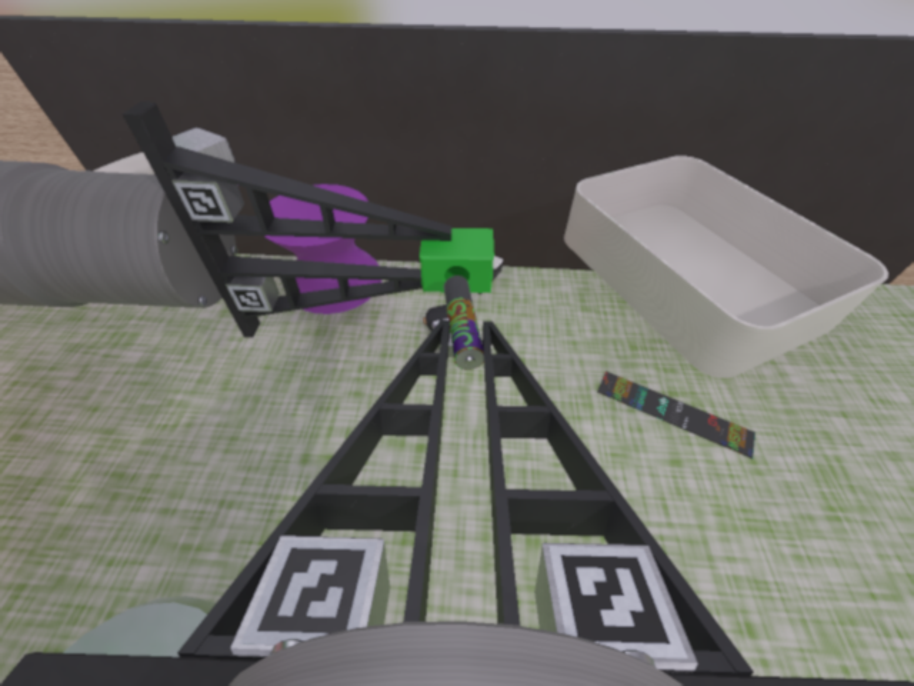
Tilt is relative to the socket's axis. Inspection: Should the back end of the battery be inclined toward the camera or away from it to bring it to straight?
The back end should be inclined 8° away from the camera.

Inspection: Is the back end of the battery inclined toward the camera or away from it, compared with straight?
The back end is inclined 8° toward the camera.

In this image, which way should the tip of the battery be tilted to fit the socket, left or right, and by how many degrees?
Right, 7 degrees

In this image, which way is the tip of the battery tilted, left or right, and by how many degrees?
Left, 7 degrees

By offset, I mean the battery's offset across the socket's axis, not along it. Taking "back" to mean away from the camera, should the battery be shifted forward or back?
back

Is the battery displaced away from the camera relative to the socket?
No

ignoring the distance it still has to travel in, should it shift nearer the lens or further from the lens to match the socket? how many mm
further from the lens, 1 mm
